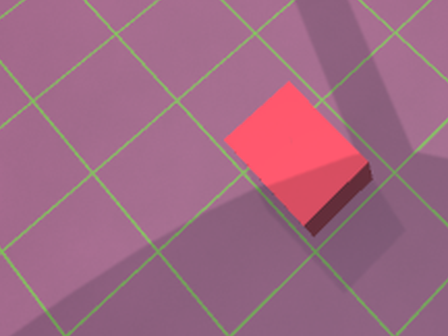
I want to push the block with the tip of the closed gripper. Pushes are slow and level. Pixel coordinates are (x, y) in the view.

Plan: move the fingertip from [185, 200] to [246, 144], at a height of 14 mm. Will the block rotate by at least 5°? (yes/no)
yes
